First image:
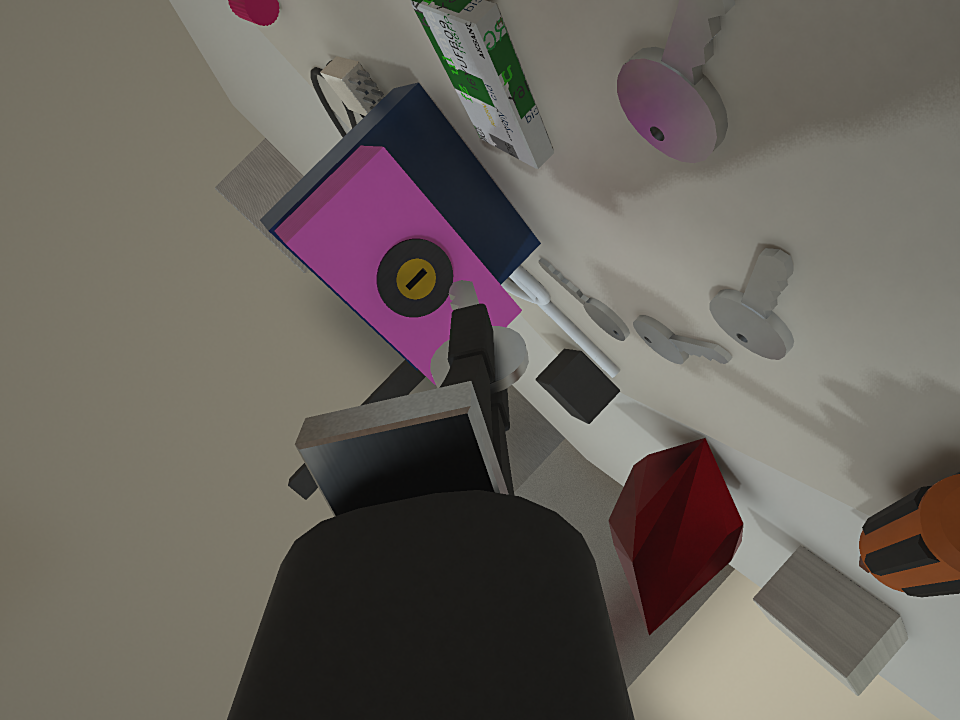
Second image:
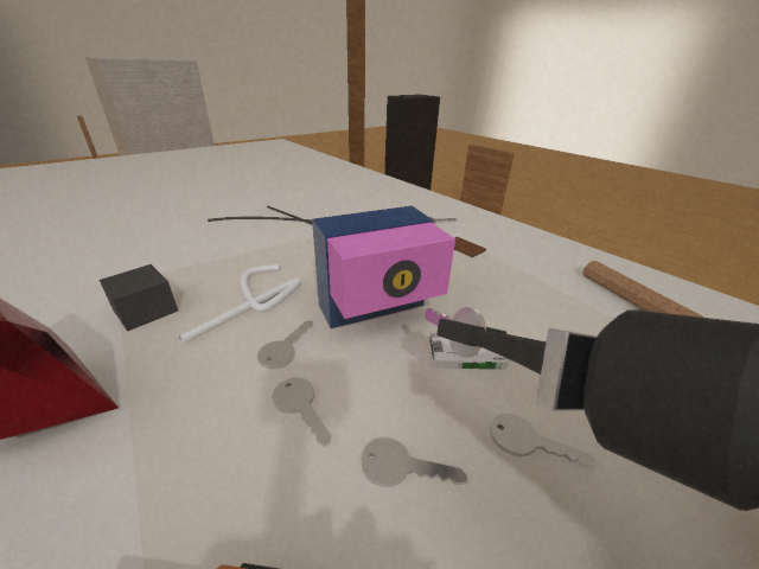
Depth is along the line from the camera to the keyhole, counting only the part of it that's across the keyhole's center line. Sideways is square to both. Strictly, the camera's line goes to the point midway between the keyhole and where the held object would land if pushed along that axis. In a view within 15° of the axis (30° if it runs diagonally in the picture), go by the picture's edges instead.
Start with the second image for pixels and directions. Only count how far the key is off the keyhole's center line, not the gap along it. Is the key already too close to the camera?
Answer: No

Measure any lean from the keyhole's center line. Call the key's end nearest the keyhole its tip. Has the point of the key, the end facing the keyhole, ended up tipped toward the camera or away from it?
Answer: Away from it

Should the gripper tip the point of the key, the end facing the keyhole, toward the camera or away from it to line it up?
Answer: Toward the camera

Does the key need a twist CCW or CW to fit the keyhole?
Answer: It needs a 22° twist CCW.

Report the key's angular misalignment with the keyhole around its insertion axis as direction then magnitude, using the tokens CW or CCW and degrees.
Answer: CW 22

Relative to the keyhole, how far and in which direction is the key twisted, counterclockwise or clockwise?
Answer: It's twisted 22° clockwise.
